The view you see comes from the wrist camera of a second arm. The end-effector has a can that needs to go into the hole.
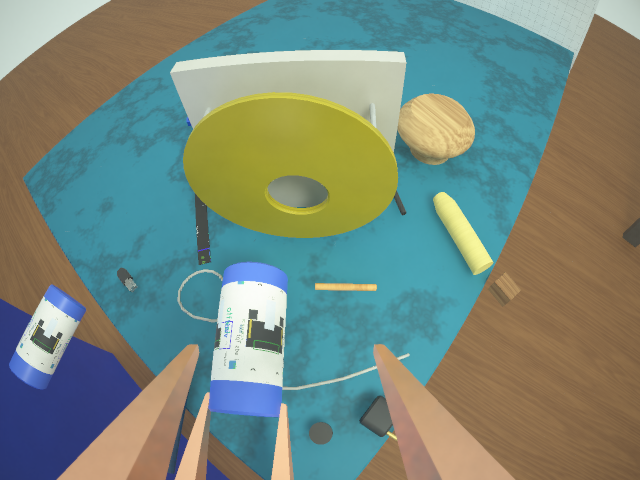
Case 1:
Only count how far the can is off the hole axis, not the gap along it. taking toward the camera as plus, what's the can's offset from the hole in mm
-19.9 mm
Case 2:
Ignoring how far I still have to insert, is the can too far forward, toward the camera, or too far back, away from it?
It's too far back.
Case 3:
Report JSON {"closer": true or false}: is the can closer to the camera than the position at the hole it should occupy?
{"closer": false}
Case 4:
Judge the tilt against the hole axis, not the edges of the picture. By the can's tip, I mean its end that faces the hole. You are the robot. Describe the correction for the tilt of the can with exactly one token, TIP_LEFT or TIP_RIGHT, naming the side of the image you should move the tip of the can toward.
TIP_RIGHT
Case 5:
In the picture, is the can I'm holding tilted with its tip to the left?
Yes
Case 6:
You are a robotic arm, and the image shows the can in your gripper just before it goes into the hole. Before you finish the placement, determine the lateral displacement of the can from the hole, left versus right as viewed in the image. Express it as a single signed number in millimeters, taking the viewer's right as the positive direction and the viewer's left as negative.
-28.5 mm
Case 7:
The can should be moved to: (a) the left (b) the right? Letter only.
b
